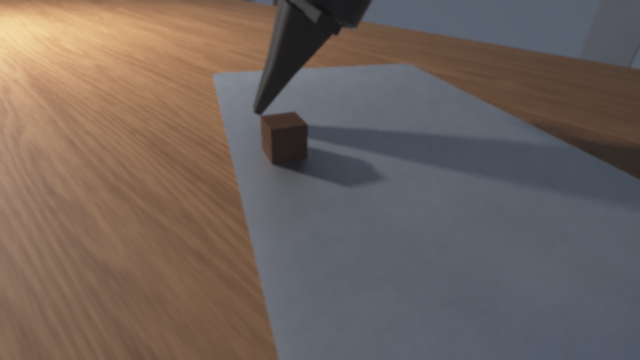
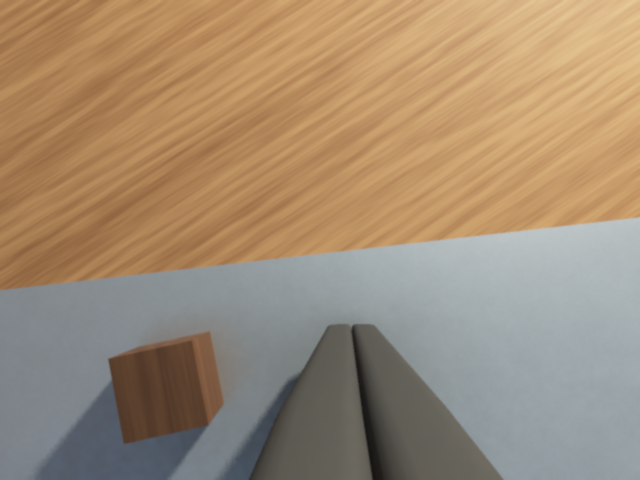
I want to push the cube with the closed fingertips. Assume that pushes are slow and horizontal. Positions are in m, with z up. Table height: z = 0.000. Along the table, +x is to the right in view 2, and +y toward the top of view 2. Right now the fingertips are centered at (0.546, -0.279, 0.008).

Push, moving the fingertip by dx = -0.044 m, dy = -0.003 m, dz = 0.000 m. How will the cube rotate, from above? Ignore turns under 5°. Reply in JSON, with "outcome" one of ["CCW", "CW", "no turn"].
{"outcome": "CCW"}

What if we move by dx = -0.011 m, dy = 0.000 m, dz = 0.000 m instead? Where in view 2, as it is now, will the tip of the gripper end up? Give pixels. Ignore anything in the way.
(311, 330)

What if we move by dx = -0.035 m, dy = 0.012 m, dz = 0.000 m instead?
(227, 286)

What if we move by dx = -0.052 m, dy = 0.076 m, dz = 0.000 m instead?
(174, 69)

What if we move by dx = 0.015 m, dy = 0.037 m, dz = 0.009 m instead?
(409, 195)

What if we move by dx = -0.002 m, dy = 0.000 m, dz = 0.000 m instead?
(342, 330)
